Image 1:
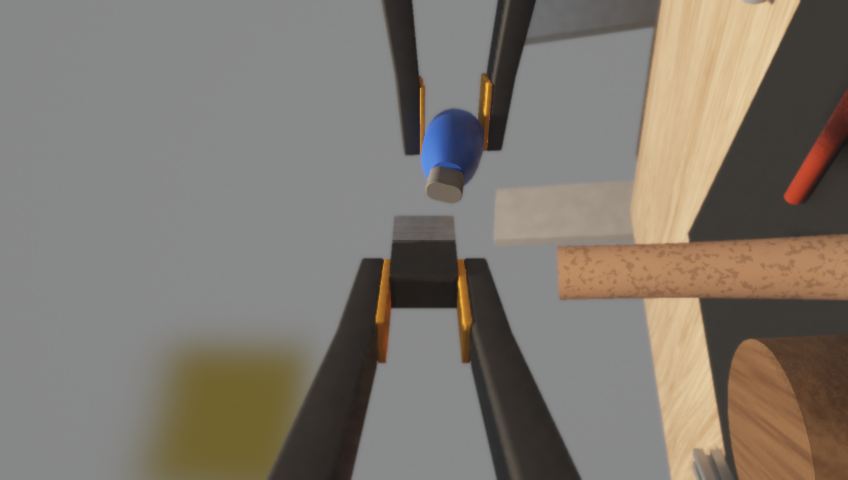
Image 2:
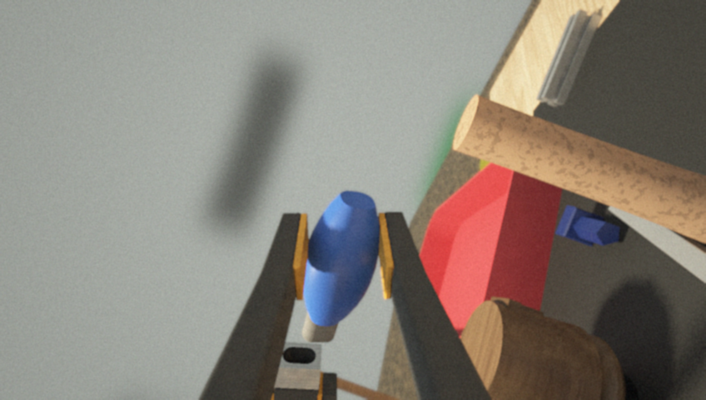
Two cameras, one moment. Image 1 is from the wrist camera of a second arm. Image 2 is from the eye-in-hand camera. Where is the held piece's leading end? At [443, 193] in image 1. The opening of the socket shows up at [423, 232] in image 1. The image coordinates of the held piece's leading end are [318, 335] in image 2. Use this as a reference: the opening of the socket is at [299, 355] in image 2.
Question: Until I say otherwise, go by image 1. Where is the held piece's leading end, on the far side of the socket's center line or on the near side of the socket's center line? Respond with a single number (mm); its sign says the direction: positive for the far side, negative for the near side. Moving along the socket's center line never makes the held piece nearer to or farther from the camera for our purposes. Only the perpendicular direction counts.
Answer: -3.2
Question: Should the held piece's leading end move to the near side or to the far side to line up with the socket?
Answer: Far side
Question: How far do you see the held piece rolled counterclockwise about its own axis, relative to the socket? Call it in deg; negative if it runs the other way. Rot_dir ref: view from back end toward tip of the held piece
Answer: +11
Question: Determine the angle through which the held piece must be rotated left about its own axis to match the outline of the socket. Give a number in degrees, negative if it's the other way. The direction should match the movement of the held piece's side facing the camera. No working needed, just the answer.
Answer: +11
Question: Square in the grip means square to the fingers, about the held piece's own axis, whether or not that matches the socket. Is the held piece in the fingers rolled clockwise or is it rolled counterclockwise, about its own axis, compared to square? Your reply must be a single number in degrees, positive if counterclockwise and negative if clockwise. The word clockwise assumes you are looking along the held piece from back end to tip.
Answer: +11
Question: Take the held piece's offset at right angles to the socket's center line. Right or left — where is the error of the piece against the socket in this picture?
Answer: Right
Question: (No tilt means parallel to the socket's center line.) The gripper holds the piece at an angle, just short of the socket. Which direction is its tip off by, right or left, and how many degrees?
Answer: Left, 8 degrees
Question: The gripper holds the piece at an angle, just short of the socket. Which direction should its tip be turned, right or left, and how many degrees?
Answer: Right, 8 degrees
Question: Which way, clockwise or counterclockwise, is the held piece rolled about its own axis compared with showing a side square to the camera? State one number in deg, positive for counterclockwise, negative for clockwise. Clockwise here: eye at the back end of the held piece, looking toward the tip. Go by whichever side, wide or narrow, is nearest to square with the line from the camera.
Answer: +2
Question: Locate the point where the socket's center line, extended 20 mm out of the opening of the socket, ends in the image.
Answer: [423, 192]
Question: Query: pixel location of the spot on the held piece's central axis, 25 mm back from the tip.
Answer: [451, 153]
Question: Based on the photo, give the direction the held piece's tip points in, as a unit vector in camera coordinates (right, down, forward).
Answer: [-0.13, 0.59, -0.80]
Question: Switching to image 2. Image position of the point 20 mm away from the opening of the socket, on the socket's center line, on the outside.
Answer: [302, 313]
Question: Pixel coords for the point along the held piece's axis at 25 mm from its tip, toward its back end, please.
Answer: [335, 275]
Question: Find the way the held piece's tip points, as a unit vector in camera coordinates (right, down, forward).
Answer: [-0.25, 0.85, 0.46]
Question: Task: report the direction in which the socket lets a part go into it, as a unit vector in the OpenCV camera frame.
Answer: [-0.12, 0.87, 0.49]
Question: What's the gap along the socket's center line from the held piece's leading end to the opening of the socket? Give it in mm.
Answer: 14.0 mm
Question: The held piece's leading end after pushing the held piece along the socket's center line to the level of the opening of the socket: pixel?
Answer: [314, 364]
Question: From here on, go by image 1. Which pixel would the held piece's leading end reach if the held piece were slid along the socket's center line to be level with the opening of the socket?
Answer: [445, 221]
